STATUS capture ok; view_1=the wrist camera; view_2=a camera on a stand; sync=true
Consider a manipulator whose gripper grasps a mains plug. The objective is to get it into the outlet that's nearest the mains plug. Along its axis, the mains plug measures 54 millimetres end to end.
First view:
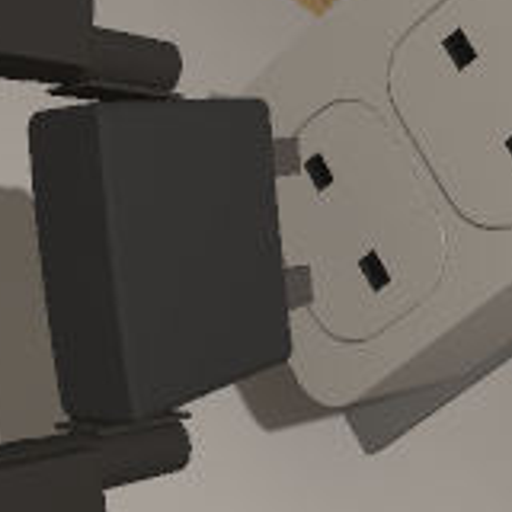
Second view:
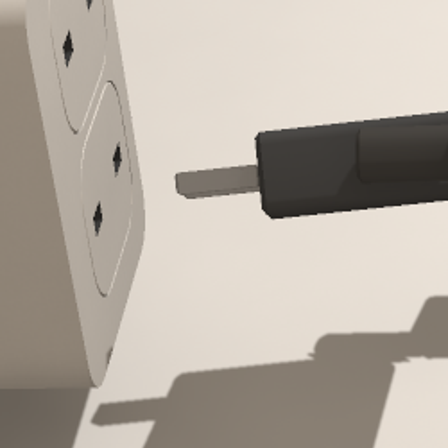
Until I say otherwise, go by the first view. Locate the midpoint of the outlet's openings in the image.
(345, 220)
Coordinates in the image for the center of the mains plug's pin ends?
(297, 220)
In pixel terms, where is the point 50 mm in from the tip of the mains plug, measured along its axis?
(96, 264)
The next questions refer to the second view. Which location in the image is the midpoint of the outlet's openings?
(107, 188)
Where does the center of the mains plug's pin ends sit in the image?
(180, 186)
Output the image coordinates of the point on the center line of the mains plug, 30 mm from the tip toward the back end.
(334, 170)
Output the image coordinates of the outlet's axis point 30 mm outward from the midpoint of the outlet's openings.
(259, 183)
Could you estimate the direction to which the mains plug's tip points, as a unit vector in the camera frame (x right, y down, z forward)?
[-0.99, 0.10, 0.07]
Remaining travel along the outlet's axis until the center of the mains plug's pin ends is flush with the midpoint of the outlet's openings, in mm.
14.4 mm
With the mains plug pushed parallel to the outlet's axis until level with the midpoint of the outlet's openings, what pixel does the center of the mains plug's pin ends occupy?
(107, 189)
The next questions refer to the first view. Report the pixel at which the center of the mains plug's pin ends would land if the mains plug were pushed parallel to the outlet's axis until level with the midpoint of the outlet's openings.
(345, 221)
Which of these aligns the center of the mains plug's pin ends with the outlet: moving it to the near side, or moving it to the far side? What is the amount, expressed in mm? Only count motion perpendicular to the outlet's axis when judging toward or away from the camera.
near side, 0.1 mm
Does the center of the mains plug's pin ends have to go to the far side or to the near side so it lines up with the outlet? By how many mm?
near side, 0.1 mm
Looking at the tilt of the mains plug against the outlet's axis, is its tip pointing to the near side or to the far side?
far side
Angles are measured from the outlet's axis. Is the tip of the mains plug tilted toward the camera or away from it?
away
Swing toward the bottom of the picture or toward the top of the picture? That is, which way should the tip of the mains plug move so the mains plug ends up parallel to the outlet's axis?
down
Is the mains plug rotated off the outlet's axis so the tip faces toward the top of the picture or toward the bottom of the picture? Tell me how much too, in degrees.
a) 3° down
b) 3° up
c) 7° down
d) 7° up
d
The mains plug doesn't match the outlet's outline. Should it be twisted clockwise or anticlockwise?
anticlockwise
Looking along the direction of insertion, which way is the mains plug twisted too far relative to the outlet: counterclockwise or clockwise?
clockwise
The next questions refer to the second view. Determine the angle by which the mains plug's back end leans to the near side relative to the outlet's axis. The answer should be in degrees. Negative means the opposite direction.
-8
